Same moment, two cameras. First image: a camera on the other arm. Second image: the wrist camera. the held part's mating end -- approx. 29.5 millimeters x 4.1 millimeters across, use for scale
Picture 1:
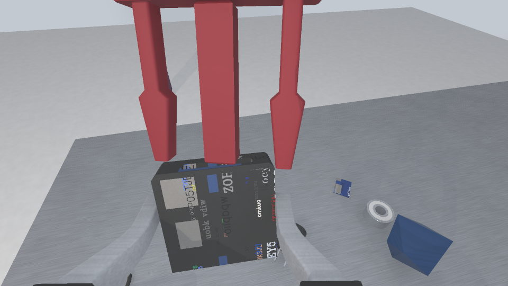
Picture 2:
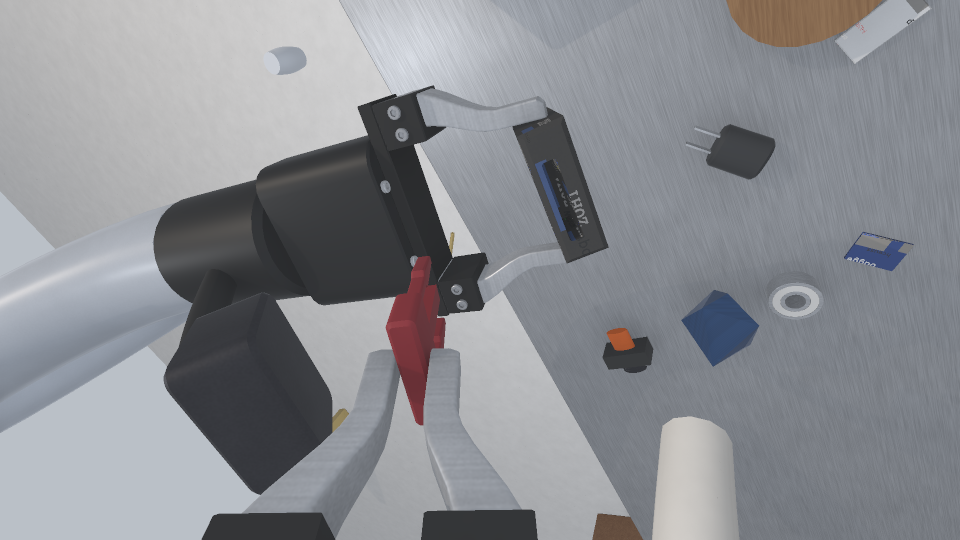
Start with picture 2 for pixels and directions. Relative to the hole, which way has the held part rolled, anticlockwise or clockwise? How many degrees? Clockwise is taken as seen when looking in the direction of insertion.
clockwise, 15°
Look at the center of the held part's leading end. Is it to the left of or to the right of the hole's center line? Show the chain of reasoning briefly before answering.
Leading end at (432, 292), hole at (563, 201)
Gap along the axis ≈ 22.4 mm
Pushed straight in, it lands at (439, 264)
Its miss has a component of 127.4 px to the left
Scale that way ≈ 2.76 px/mm
Offset = 127.4 / 2.76 = 46.2 mm
=> left
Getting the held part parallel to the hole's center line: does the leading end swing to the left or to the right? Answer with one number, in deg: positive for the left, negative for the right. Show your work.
Leading end at (432, 292)
30 mm back along its center line: (420, 350)
If it were straight, that would be at (418, 344)
The difference has a component of 1.4 px to the right
At about 3.74 px/mm, that's 1.4 / 3.74 = 0.4 mm
Its tail end leans asin(0.4 / 30) = 1° that way, so its leading end points to the left
=> -1
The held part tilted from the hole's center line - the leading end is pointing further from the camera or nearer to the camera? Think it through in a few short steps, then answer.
Leading end at (432, 292)
30 mm back along its center line: (420, 350)
If it were straight, that would be at (418, 344)
The difference has a component of 6.4 px further from the camera
At about 3.19 px/mm, that's 6.4 / 3.19 = 2.0 mm
Its tail end leans asin(2.0 / 30) = 4° that way, so its leading end points nearer to the camera
=> nearer
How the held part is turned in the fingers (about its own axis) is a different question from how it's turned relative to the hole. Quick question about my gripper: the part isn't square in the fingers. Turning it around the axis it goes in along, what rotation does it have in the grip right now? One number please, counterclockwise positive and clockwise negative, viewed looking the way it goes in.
7°
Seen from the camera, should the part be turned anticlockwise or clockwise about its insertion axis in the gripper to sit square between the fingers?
Clockwise
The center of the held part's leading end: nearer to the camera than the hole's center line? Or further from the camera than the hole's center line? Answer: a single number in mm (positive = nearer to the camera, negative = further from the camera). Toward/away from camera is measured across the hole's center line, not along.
-21.1
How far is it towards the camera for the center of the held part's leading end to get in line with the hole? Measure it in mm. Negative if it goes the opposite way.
21.1
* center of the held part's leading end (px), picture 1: (222, 160)
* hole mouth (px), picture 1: (217, 163)
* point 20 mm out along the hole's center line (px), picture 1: (212, 118)
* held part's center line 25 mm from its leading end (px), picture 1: (217, 16)
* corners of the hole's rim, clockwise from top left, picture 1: (182, 164), (251, 157), (253, 162), (180, 169)
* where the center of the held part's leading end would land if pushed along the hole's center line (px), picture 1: (233, 250)
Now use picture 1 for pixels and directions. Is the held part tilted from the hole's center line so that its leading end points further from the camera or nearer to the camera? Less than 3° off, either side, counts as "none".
none
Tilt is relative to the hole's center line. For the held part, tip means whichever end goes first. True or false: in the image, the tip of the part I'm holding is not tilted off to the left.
False
